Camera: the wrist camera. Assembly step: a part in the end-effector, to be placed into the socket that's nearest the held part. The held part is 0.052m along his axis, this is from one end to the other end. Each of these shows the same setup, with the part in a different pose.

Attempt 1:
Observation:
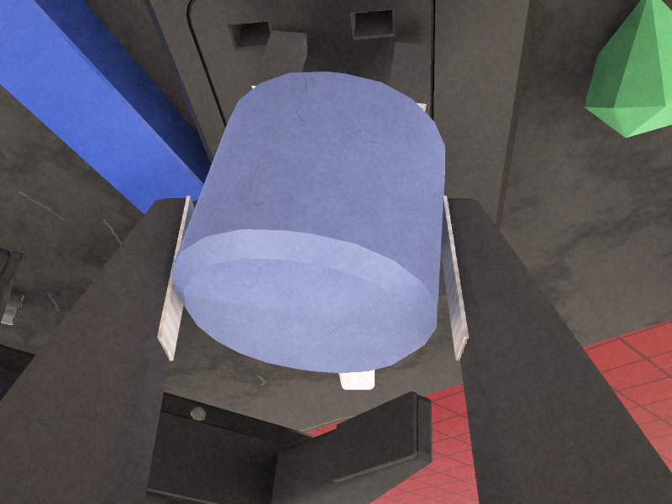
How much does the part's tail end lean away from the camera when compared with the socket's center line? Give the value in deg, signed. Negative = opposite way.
+1
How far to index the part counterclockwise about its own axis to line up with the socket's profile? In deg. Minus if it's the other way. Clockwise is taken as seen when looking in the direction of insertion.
+8
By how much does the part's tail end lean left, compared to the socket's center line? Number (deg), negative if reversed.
+6
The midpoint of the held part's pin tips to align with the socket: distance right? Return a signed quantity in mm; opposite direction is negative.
-5.9
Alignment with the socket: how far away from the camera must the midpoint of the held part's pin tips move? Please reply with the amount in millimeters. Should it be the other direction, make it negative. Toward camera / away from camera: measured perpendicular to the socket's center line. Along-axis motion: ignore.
-1.6
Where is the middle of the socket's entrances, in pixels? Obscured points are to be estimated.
x=319, y=75

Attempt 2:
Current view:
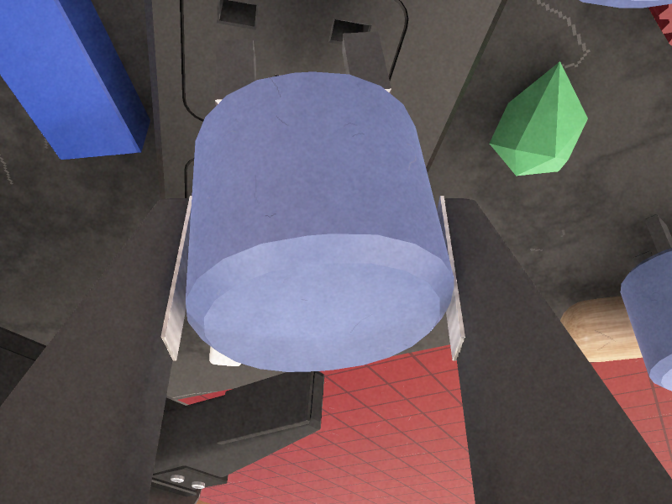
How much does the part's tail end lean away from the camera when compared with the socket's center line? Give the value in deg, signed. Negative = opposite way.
0
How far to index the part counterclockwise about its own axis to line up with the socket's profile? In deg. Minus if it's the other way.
-11
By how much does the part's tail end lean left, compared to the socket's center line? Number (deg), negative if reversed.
-6
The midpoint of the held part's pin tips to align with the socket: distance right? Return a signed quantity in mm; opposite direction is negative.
-2.9
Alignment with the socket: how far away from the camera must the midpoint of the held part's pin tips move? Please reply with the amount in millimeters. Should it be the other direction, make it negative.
+3.2
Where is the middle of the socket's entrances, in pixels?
x=288, y=65

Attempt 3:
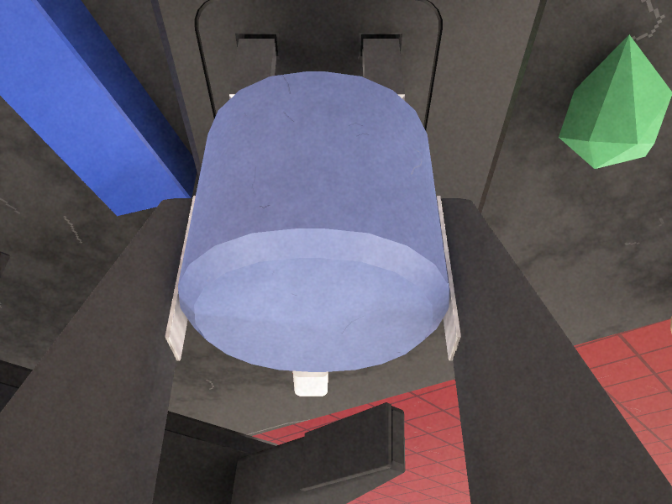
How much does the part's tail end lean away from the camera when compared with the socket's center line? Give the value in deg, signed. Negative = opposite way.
0
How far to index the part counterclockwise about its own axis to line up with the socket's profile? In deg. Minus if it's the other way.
0
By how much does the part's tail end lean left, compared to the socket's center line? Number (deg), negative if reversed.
0
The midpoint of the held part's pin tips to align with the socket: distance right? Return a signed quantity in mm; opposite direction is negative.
0.0
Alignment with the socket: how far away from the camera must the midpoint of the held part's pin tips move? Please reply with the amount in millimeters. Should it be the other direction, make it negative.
0.0
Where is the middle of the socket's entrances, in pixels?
x=320, y=90

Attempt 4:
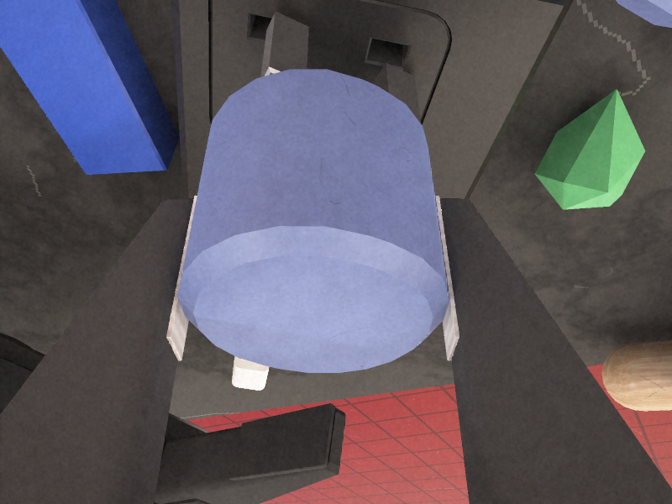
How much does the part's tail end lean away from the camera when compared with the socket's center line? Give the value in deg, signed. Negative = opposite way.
0
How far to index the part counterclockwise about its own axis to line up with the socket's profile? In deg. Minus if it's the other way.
+18
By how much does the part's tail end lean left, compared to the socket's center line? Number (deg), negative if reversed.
-4
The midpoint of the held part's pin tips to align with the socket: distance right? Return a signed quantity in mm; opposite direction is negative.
0.0
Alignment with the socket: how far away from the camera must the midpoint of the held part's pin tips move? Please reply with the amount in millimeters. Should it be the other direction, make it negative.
-0.2
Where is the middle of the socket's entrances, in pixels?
x=320, y=85
